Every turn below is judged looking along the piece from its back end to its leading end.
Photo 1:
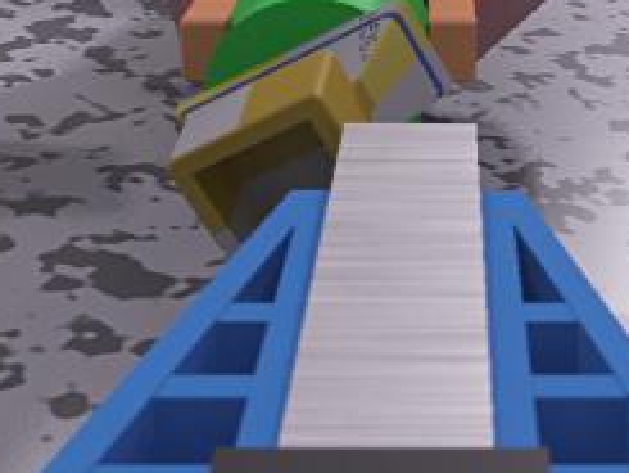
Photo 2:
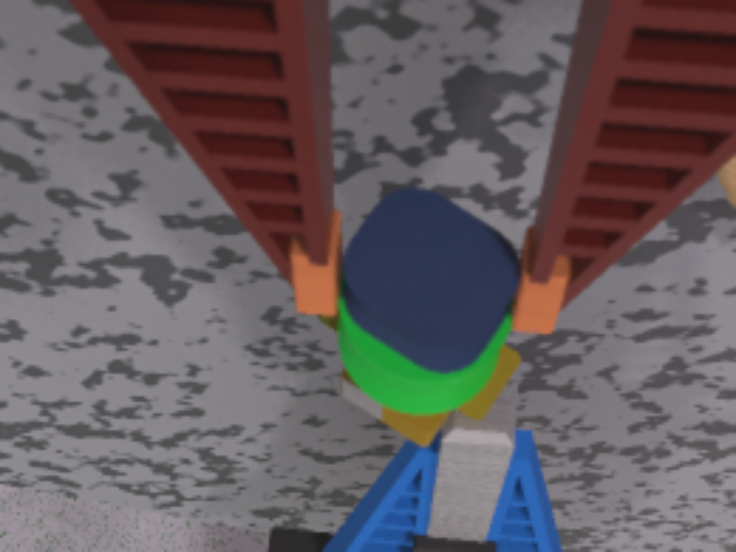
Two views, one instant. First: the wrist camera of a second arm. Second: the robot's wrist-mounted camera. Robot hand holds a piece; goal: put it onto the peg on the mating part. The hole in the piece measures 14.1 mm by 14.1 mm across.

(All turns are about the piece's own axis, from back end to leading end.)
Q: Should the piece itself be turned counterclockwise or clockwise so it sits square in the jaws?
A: counterclockwise
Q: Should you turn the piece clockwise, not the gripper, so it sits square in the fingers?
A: no
